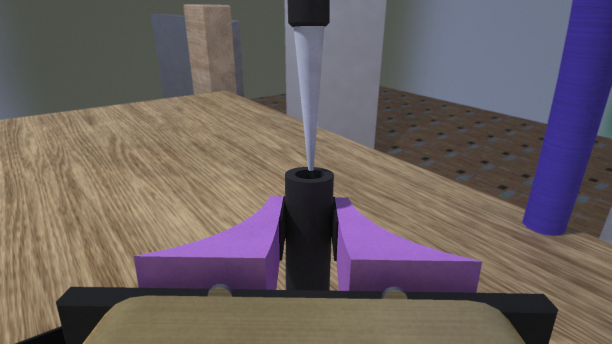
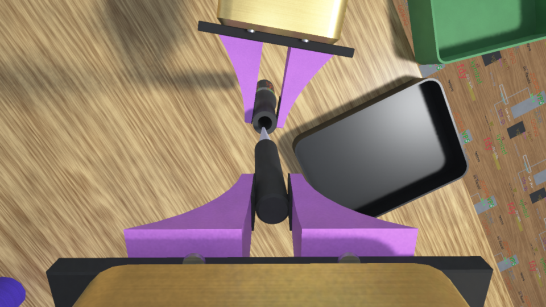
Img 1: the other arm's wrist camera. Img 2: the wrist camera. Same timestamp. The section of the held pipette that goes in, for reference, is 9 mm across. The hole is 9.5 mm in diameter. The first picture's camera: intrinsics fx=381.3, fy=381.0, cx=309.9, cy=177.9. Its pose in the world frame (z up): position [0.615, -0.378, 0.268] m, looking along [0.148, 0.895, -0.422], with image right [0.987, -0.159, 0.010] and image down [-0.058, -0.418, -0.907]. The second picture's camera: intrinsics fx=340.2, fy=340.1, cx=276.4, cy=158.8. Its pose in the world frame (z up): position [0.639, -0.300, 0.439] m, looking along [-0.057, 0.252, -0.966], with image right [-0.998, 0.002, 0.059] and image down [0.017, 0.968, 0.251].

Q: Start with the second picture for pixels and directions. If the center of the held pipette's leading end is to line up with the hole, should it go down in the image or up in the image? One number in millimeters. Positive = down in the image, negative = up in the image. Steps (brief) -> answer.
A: Leading end at [263, 128], hole at [264, 123]
Gap along the axis ≈ 0.4 mm
Pushed straight in, it lands at [263, 128]
Its miss has a component of 4.9 px down in the image
Scale that way ≈ 1.49 px/mm
Offset = 4.9 / 1.49 = 3.3 mm
Answer: -3.3

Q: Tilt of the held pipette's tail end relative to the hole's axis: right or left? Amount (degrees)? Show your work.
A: Leading end at [263, 128]
50 mm back along its center line: [266, 152]
If it were straight, that would be at [263, 152]
The difference has a component of 2.8 px right
At about 1.93 px/mm, that's 2.8 / 1.93 = 1.5 mm
Its tail end leans asin(1.5 / 50) = 2° that way, so its leading end points left
Answer: Right, 2°
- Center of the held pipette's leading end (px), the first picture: [310, 169]
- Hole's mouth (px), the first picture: [309, 174]
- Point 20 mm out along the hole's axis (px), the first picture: [310, 112]
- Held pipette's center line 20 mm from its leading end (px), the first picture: [310, 109]
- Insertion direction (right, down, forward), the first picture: [-0.02, 0.94, 0.33]
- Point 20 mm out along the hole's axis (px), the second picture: [265, 131]
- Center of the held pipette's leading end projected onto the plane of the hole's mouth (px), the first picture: [310, 170]
